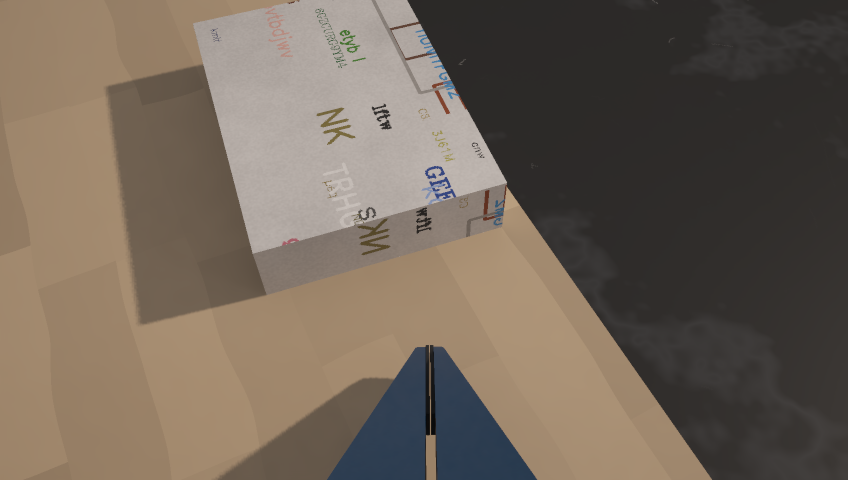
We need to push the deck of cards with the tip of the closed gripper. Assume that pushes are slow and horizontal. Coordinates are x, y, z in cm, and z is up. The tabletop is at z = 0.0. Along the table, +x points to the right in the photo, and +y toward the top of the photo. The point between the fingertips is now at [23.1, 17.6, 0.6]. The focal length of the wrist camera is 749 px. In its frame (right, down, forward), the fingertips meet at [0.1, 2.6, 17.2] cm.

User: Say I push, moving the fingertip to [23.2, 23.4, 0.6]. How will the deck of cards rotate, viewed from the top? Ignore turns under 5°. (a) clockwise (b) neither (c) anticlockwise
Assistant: c
